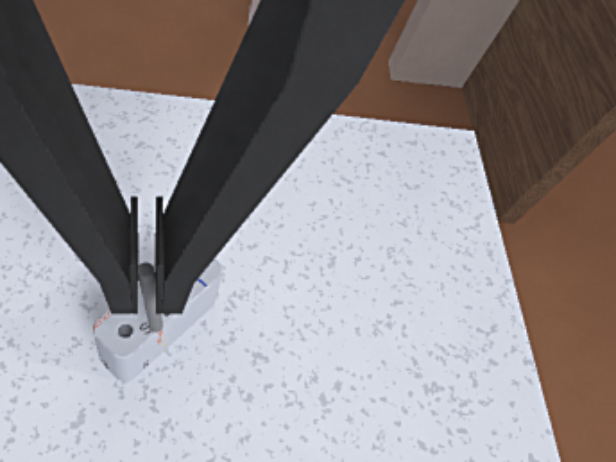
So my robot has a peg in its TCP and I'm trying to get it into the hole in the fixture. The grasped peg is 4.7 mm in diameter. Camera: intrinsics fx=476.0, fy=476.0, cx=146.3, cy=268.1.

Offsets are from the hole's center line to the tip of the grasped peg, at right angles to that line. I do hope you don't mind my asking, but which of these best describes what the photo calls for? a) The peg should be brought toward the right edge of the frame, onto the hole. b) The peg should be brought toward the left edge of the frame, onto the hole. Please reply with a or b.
b
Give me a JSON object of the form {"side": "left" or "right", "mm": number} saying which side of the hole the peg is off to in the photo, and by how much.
{"side": "right", "mm": 10.4}
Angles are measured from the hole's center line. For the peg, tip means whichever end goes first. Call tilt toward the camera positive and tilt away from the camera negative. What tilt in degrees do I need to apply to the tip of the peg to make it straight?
-2.5°
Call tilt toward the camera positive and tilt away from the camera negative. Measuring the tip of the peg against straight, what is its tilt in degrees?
+2.5°
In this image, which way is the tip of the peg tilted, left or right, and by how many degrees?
Right, 5.9 degrees
